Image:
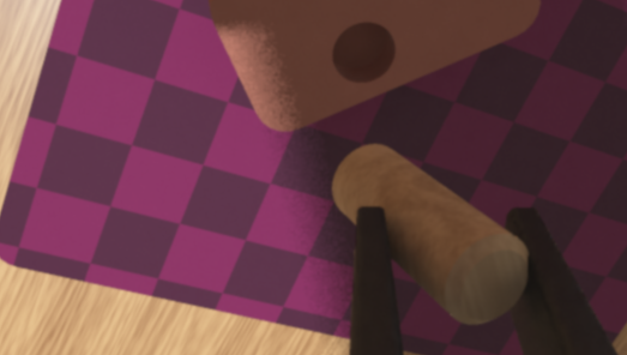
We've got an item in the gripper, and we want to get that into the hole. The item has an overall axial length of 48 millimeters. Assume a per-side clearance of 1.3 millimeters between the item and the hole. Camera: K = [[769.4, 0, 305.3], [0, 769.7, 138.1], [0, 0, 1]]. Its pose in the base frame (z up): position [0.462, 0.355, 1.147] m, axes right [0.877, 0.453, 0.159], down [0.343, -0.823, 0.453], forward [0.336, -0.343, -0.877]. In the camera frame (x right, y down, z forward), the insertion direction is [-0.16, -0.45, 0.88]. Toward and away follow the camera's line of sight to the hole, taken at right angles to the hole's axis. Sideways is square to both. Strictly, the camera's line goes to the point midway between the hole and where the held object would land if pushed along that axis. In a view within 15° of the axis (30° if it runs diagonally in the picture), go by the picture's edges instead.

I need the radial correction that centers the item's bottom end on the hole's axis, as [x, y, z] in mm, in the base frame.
[15.1, 8.4, 0.0]
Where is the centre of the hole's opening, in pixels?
(364, 53)
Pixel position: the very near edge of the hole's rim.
(350, 26)
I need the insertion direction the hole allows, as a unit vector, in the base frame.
[0.00, 0.00, -1.00]
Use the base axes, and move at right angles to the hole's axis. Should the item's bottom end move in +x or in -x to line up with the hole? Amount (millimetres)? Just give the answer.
+x, 15.1 mm
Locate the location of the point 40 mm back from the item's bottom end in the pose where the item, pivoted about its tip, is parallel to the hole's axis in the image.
(414, 289)
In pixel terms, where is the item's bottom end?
(364, 178)
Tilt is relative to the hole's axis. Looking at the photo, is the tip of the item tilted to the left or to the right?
To the left.
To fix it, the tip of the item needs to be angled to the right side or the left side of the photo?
It needs to be angled to the right side.
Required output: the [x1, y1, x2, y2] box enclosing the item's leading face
[336, 149, 390, 205]
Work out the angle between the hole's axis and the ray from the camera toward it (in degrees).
25 deg
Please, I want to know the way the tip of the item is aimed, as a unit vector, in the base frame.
[-0.18, -0.20, -0.96]
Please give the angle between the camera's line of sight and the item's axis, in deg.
37 deg
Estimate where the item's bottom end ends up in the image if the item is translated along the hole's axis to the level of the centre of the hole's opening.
(309, 57)
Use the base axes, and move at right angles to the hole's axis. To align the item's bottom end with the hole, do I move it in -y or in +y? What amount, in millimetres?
+y, 8.4 mm
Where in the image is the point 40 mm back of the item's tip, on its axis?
(467, 262)
